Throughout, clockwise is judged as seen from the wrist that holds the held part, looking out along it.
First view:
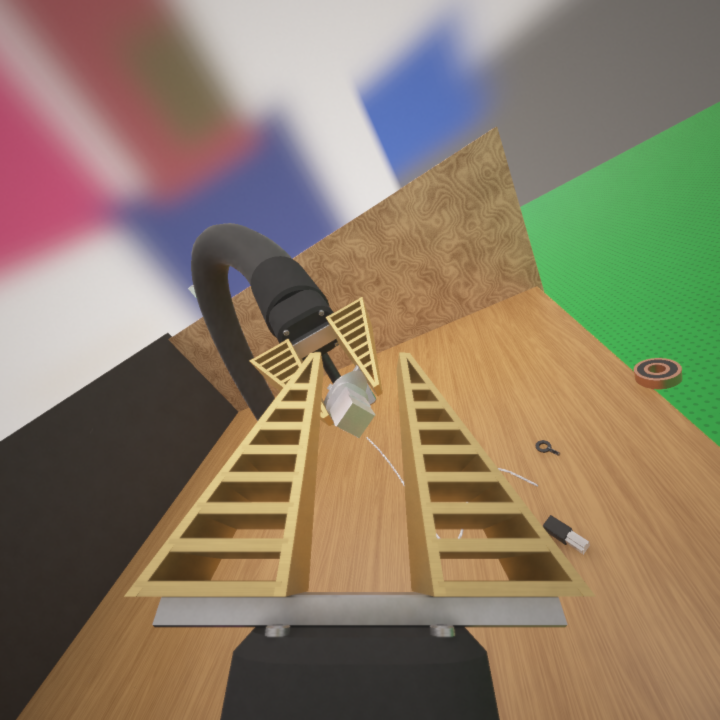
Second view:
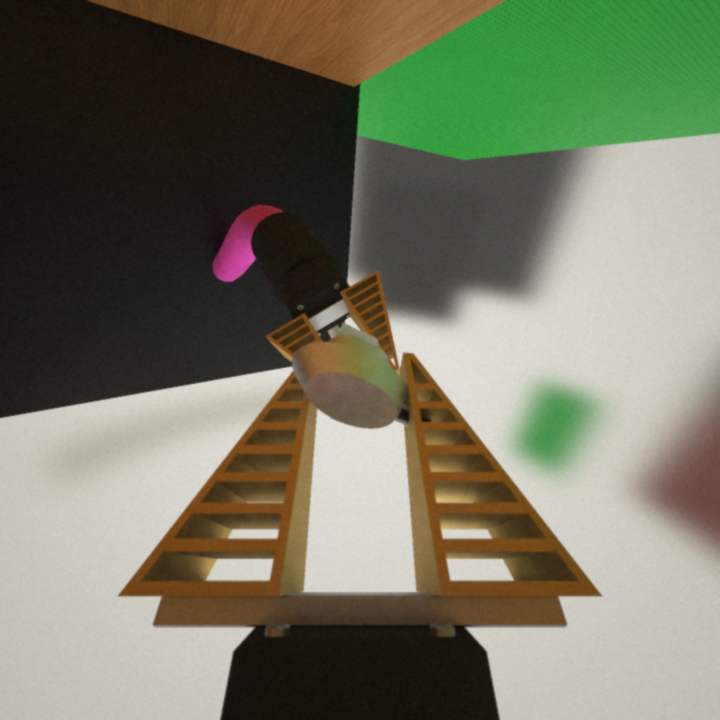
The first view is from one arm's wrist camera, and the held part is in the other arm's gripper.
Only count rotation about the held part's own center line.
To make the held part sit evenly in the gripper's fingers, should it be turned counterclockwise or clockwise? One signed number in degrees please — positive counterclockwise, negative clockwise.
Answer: 27
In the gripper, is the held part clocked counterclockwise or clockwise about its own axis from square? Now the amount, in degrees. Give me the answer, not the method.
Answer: 27° clockwise
